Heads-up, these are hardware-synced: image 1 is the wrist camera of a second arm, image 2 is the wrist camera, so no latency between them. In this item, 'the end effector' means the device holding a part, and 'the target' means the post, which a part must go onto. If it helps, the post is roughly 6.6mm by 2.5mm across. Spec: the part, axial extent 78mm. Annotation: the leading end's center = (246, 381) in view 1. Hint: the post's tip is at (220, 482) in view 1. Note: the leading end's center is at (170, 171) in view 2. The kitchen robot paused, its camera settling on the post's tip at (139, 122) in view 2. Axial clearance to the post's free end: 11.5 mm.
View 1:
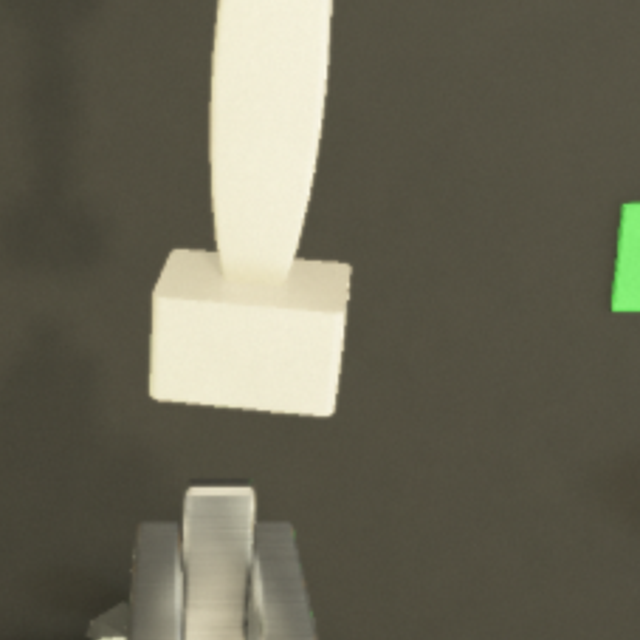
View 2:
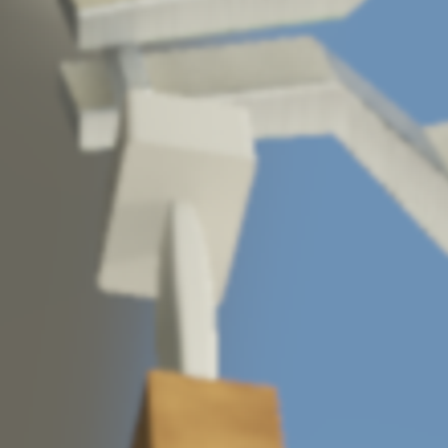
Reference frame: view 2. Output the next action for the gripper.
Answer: Tilt the part's rear end 5° right and 3° away from the camera, pivoting on its leading end. Turn it 10° counterclockwise, as seen from its rear end. Move the part 1.7 mm left and 1.4 mm away from the camera. Then slide it straight on.
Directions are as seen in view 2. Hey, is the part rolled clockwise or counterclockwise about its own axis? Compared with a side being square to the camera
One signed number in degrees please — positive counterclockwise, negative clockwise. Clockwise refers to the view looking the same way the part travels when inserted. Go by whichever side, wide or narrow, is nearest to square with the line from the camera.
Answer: -15
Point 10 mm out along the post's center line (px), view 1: (225, 387)
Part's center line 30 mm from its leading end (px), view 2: (186, 365)
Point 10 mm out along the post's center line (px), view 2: (153, 179)
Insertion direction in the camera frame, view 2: [-0.14, -0.70, 0.70]
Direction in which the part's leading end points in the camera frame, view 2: [-0.04, -0.69, 0.72]
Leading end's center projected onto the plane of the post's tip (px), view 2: (153, 106)
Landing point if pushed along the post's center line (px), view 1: (240, 491)
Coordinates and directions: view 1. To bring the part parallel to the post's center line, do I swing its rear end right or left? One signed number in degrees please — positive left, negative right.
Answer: 1
